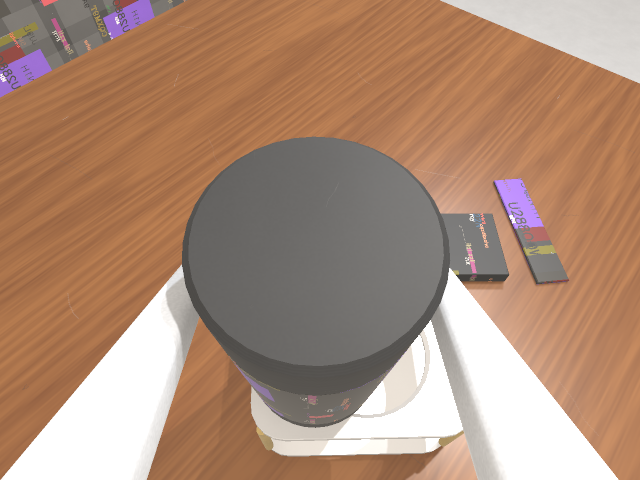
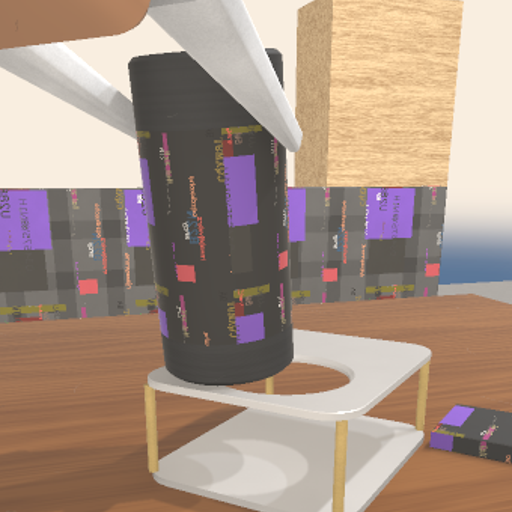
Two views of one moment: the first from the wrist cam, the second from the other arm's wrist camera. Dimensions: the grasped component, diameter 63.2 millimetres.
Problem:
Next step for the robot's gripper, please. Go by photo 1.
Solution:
Tilt the grasped component's back end 6.7 degrees away from the camera, pivoting on its lower end. Move the grasped component 23.8 mm right and 12.1 mm away from the camera. Then guide it straight in.
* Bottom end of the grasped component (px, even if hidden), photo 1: [314, 360]
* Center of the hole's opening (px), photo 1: [363, 348]
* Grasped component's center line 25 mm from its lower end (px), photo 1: [314, 349]
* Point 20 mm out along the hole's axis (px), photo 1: [367, 333]
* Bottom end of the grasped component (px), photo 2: [229, 361]
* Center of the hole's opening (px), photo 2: [282, 372]
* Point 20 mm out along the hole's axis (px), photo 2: [283, 332]
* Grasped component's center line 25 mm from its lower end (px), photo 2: [225, 313]
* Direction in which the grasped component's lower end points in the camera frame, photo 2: [0.06, 0.91, 0.42]
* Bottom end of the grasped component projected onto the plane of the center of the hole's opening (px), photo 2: [229, 368]
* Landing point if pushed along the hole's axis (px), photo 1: [314, 363]

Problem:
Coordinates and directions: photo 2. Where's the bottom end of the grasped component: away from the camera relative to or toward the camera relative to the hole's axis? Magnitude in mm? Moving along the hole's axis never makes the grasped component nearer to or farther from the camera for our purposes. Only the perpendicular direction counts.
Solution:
Away, 6.1 mm

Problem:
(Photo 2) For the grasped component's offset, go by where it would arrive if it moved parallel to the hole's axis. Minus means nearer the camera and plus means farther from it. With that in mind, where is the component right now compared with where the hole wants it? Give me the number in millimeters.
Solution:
+6.1 mm

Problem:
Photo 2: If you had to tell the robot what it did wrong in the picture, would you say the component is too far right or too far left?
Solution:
I'd say it's too far left.

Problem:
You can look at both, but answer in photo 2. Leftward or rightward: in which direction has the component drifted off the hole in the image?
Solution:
Leftward
